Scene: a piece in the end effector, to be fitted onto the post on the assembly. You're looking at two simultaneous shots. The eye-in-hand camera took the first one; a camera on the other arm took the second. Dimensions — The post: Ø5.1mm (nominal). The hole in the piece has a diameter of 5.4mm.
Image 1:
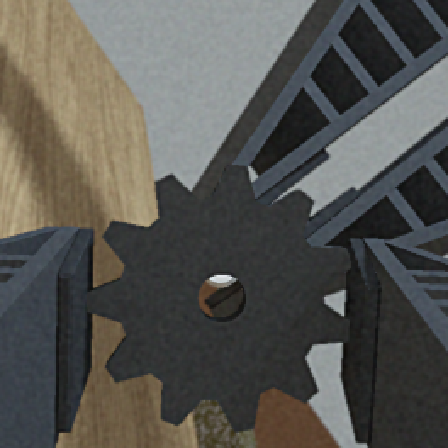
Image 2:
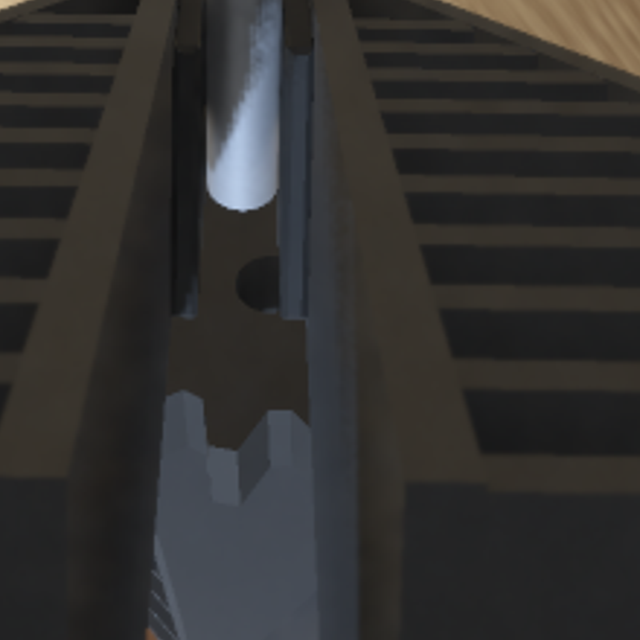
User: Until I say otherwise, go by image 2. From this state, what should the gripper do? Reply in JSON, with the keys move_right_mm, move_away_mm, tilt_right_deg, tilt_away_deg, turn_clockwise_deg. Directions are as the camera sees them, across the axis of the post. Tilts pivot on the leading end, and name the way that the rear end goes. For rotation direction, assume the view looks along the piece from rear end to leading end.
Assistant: {"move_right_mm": -2.2, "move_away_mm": -1.8, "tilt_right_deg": -2, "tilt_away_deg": 1, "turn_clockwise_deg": 0}
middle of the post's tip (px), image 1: [220, 267]
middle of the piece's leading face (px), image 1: [219, 294]
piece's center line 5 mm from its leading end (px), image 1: [221, 297]
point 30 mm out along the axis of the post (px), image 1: [220, 275]
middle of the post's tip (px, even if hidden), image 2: [242, 186]
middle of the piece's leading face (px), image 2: [270, 283]
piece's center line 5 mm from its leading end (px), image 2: [271, 323]
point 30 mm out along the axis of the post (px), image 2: [240, 418]
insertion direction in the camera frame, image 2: [0.02, -0.71, -0.71]
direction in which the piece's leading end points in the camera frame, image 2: [-0.02, -0.72, -0.69]
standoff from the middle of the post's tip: 14.1 mm
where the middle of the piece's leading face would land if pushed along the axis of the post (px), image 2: [272, 167]
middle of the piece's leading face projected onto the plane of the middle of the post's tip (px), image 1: [219, 289]
